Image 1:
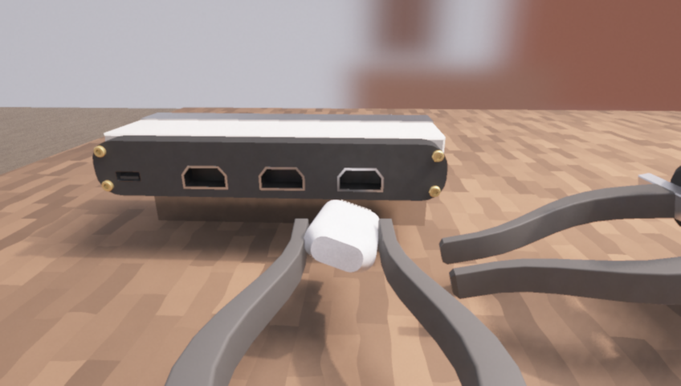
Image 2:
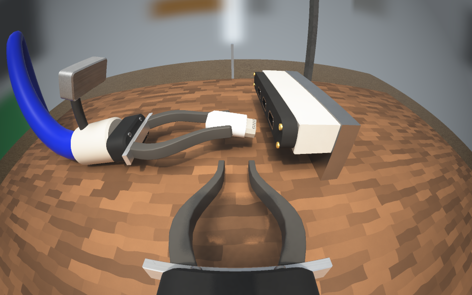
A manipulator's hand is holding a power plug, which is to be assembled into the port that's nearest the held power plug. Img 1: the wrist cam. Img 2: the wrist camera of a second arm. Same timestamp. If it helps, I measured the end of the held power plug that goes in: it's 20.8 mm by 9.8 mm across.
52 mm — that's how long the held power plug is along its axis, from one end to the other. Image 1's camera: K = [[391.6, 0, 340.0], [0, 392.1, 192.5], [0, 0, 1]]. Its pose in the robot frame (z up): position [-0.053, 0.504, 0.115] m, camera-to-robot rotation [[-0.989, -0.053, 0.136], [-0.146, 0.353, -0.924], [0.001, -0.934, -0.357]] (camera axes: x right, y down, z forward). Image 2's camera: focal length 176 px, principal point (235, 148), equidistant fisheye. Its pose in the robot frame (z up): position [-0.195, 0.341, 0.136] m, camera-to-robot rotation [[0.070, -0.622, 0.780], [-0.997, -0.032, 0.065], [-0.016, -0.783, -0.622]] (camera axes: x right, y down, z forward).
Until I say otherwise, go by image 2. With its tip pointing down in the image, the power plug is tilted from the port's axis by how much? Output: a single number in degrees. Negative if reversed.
10

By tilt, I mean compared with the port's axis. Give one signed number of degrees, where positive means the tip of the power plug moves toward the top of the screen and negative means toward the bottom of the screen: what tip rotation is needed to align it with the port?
10

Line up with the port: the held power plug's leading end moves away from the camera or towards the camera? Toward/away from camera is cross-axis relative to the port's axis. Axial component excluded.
Towards

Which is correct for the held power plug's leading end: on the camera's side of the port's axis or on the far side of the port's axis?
Far side

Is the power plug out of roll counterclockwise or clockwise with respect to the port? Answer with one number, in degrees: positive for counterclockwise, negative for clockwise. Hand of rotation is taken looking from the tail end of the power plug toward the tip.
-17

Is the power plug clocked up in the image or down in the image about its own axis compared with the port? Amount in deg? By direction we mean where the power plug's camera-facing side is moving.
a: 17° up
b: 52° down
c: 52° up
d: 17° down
d

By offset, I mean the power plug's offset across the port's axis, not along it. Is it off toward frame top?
No
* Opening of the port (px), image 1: (360, 180)
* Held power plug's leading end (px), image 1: (353, 214)
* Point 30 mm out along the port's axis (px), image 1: (360, 202)
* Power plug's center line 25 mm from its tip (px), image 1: (346, 230)
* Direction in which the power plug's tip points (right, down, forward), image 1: [0.14, -0.22, 0.97]
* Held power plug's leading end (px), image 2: (255, 127)
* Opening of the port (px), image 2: (270, 118)
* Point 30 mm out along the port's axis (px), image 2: (241, 119)
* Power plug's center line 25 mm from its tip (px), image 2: (232, 124)
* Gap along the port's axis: 15.1 mm
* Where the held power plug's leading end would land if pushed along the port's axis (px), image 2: (269, 127)
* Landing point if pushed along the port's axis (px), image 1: (353, 202)
